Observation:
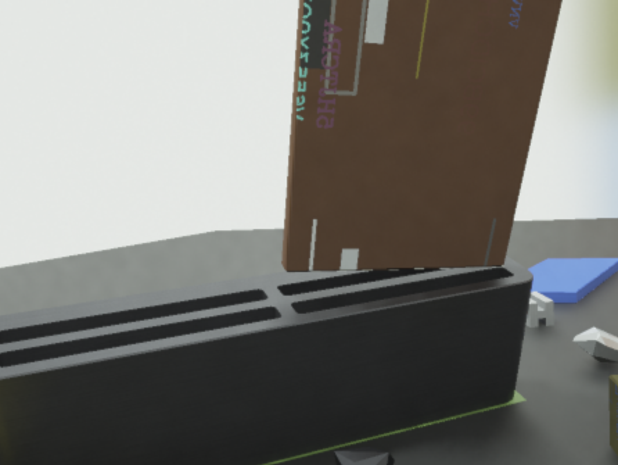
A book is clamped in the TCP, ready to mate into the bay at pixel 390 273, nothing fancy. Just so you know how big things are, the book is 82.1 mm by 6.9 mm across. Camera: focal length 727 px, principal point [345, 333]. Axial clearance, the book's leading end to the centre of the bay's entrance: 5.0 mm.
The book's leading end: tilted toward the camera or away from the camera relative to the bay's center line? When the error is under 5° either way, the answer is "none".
none
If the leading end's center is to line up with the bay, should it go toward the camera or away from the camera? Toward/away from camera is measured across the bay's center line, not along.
Away
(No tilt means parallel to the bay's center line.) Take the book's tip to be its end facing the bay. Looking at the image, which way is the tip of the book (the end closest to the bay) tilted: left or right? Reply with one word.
left
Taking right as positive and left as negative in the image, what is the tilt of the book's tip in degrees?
-4°
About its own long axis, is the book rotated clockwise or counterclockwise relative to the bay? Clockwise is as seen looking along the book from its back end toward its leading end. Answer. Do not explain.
Clockwise
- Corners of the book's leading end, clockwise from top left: [282, 266], [495, 261], [501, 266], [285, 272]
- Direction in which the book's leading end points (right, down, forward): [-0.10, 0.88, 0.47]
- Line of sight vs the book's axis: 68°
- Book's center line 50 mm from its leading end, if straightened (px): [405, 122]
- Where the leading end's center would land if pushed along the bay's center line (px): [395, 279]
